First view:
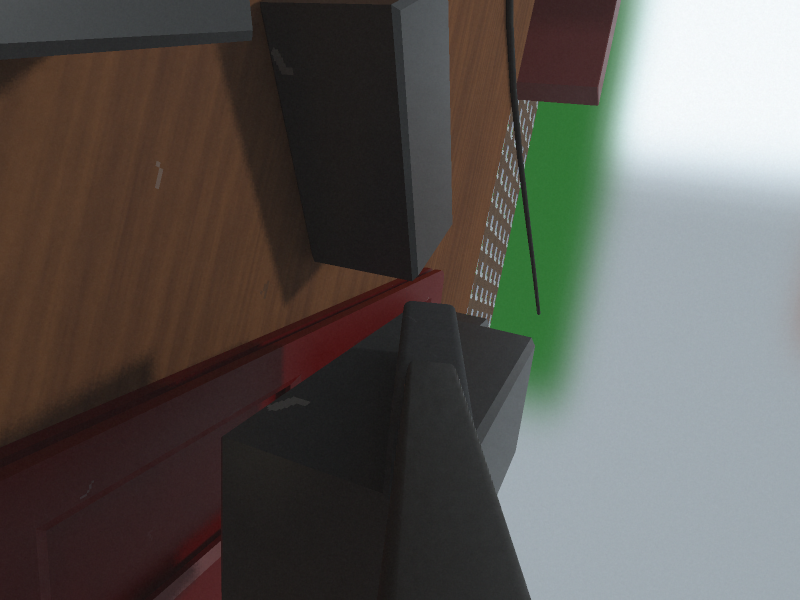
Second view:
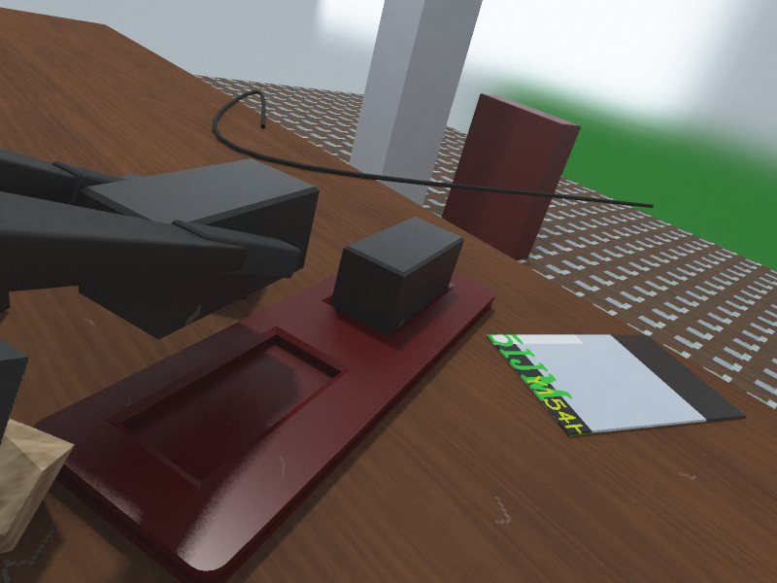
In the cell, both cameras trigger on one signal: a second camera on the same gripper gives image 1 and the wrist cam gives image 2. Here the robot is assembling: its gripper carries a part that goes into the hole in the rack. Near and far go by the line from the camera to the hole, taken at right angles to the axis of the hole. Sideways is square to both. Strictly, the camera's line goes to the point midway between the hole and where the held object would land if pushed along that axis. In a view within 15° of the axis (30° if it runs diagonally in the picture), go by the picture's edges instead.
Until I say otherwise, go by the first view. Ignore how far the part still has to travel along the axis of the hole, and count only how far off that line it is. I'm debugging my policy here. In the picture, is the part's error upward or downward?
Upward
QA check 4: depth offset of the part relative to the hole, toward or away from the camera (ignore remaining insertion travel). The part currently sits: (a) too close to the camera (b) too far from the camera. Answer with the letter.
a
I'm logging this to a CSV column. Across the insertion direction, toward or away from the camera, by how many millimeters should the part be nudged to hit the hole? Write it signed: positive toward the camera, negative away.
-9.0
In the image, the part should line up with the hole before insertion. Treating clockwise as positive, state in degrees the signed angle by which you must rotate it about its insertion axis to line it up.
+3°
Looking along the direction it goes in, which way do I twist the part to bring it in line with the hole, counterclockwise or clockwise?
Twist it 3° clockwise.
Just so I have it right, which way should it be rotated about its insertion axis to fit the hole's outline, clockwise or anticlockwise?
Clockwise
